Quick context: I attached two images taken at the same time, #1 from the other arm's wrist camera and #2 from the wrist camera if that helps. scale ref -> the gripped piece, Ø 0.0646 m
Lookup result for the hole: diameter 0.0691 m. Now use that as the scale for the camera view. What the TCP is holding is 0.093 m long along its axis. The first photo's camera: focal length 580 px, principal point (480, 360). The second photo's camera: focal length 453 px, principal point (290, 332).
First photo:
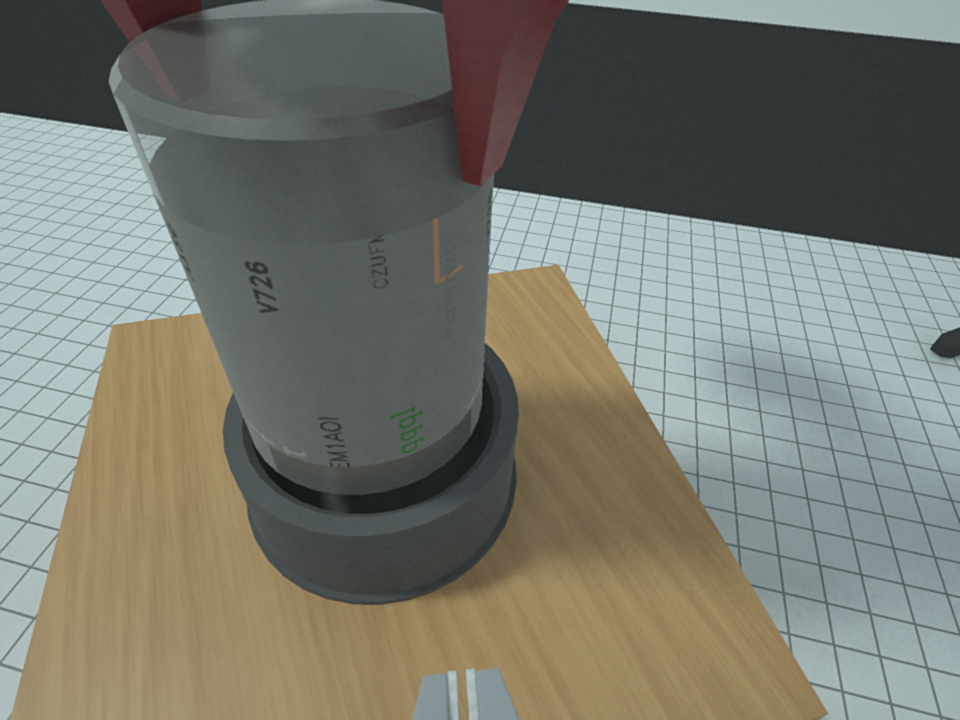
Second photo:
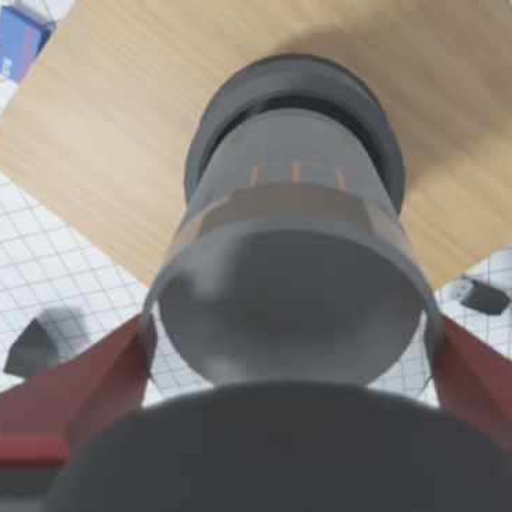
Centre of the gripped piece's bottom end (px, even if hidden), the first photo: (368, 399)
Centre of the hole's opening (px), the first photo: (374, 403)
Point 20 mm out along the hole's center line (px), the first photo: (367, 353)
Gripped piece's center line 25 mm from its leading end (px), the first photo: (358, 335)
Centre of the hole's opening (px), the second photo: (294, 197)
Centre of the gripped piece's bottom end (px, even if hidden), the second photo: (290, 201)
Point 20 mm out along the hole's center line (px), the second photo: (294, 218)
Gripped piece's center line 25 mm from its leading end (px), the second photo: (290, 229)
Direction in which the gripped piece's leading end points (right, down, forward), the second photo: [0.00, -0.60, 0.80]
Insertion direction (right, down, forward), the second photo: [0.00, -0.60, 0.80]
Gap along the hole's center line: 2 mm
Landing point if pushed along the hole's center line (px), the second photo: (290, 199)
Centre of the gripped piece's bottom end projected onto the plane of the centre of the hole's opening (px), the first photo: (368, 403)
